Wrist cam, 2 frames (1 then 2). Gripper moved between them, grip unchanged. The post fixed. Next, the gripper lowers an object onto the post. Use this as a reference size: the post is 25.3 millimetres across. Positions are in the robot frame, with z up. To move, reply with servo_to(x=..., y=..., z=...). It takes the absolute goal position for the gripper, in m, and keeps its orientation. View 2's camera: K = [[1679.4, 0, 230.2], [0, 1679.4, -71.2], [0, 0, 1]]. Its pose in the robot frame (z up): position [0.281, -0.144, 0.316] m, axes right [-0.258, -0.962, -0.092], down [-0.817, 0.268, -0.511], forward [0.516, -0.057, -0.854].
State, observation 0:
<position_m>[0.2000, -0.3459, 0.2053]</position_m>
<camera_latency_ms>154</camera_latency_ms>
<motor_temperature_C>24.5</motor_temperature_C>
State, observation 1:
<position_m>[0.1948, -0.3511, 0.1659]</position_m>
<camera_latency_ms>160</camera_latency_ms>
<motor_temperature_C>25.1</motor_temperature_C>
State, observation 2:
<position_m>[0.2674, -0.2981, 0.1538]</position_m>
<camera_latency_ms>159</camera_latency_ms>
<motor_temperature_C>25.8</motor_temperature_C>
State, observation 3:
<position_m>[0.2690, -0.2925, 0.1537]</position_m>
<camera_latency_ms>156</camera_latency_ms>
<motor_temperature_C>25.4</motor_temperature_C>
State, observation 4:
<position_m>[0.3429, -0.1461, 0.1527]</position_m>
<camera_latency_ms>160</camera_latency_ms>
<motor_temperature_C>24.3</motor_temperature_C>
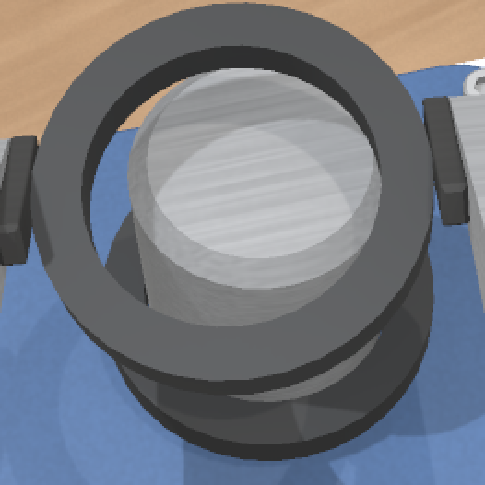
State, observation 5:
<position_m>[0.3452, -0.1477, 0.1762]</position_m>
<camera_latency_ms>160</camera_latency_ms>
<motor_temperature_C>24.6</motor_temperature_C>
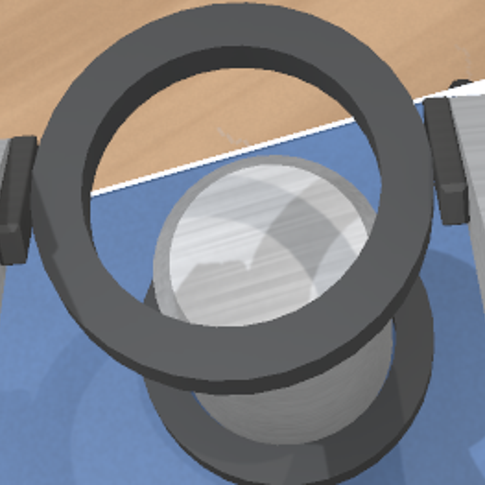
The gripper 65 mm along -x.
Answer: servo_to(x=0.2802, y=-0.1477, z=0.1762)
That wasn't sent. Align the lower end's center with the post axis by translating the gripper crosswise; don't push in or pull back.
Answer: servo_to(x=0.3498, y=-0.1499, z=0.1762)
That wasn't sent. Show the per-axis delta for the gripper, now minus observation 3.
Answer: [0.0762, 0.1448, 0.0225]
